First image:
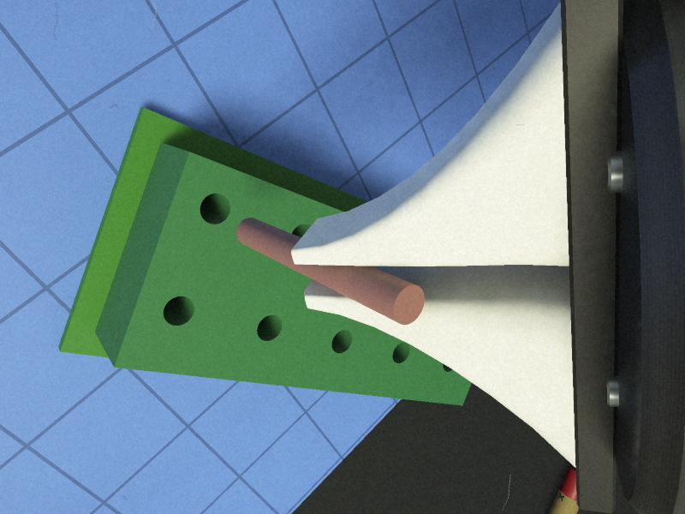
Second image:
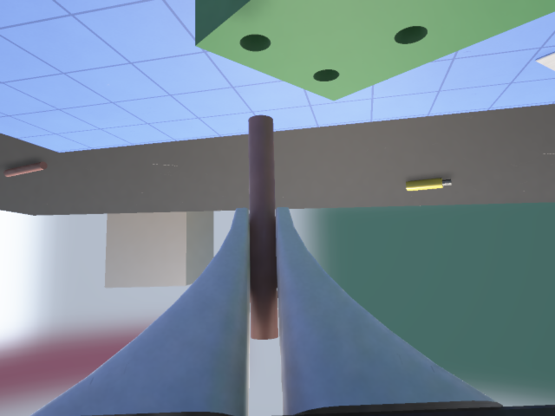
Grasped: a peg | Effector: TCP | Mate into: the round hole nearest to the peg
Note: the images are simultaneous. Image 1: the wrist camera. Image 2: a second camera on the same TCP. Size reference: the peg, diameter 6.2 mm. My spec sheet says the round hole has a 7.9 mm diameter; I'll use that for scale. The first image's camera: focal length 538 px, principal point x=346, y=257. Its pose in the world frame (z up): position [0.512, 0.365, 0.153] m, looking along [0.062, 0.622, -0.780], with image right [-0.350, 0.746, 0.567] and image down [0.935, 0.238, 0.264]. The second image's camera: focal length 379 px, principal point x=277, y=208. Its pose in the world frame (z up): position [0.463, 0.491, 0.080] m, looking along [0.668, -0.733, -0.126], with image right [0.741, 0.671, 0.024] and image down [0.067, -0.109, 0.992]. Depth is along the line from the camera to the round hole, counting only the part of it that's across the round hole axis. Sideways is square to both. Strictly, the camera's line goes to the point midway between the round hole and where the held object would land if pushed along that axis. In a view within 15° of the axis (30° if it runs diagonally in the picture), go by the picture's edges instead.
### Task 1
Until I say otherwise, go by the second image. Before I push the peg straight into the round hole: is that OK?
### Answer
No. Swing the peg's tail end 2.1° away from the camera, pivoting on its leading end. Shift the peg 1.0 mm left. Then push it straight in.
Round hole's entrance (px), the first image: x=215, y=208
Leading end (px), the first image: x=249, y=231
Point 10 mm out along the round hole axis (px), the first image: x=231, y=217
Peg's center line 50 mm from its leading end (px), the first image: x=402, y=301
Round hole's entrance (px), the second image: x=255, y=43
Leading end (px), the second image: x=260, y=120
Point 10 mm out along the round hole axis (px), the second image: x=255, y=80
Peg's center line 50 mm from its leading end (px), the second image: x=264, y=329
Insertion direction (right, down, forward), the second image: [-0.02, -0.99, 0.13]
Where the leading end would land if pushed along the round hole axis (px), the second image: x=259, y=44
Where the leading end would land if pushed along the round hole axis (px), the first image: x=215, y=213
